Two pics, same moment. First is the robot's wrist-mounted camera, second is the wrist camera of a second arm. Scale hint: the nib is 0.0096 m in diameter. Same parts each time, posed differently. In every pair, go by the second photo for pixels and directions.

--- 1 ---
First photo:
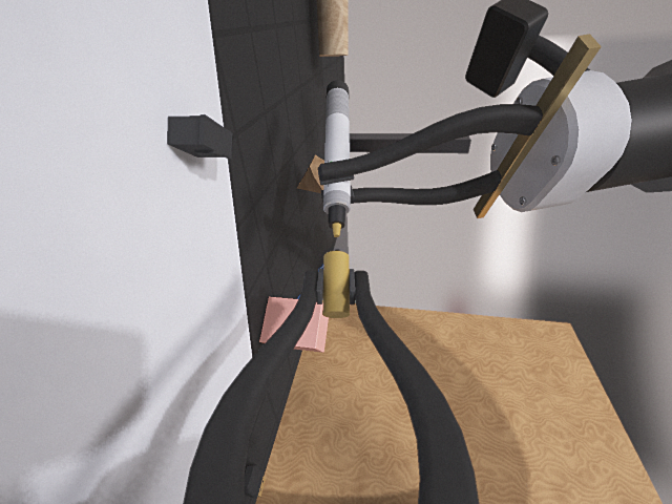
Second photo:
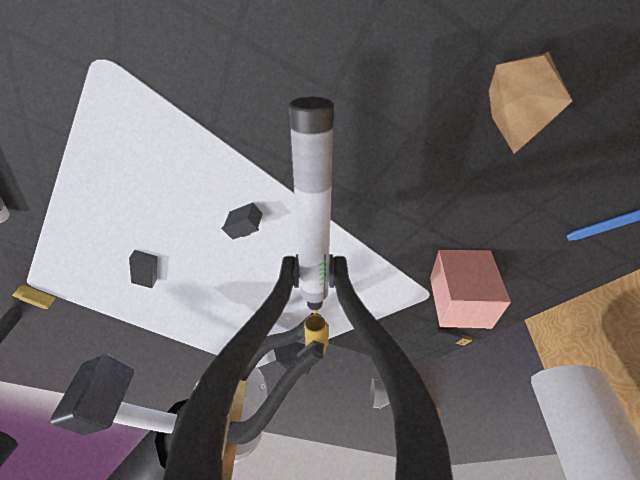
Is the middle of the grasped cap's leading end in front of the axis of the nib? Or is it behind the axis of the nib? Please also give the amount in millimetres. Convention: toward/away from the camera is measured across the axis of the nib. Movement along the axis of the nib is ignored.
0.0 mm
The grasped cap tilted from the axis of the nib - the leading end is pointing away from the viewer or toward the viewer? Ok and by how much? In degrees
0°
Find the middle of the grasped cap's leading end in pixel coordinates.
x=315, y=323
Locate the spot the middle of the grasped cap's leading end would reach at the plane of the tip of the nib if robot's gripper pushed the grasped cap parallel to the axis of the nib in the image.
x=314, y=311
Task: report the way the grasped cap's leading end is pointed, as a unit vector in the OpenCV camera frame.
[0.00, -0.76, -0.64]

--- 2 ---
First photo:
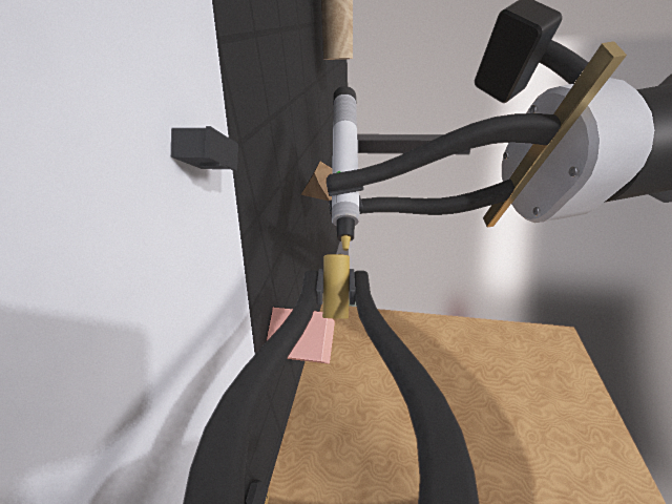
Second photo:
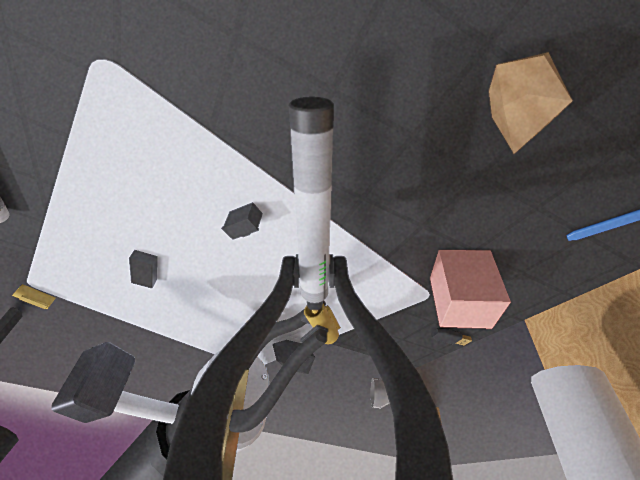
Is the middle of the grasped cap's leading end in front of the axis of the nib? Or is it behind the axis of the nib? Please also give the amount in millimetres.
Behind, 4.4 mm
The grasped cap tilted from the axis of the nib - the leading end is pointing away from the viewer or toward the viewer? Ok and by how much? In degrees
Toward, 1°
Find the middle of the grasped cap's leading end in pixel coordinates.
x=313, y=308
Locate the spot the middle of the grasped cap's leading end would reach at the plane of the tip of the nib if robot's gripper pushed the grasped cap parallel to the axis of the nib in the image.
x=313, y=304
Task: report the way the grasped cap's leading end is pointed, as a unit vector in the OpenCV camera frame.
[-0.32, -0.70, -0.63]

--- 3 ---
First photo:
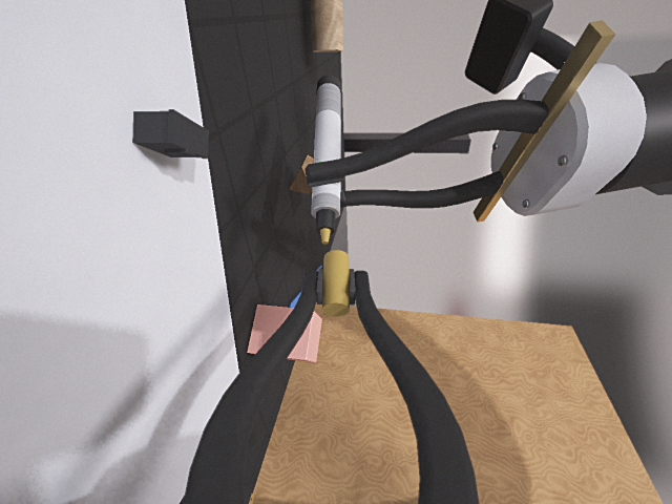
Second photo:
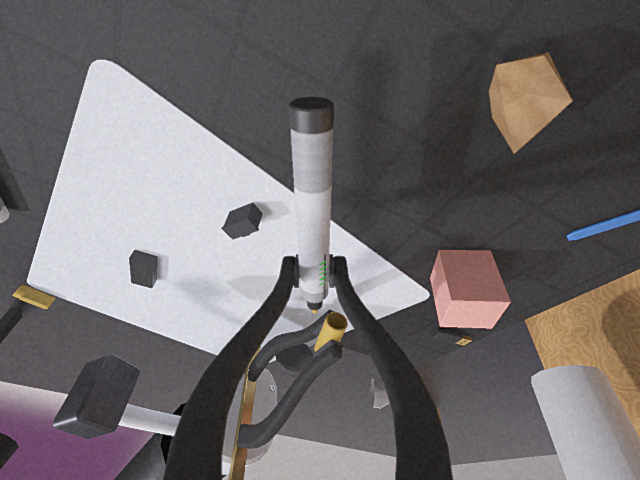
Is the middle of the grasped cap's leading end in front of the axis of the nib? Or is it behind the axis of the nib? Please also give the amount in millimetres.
In front, 4.5 mm
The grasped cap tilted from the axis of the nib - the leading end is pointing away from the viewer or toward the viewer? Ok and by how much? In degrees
Away, 1°
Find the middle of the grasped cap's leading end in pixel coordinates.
x=337, y=320
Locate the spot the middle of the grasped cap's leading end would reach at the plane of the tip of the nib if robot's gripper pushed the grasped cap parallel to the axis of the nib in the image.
x=337, y=318
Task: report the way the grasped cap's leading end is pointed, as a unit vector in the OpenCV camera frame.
[0.22, -0.75, -0.62]
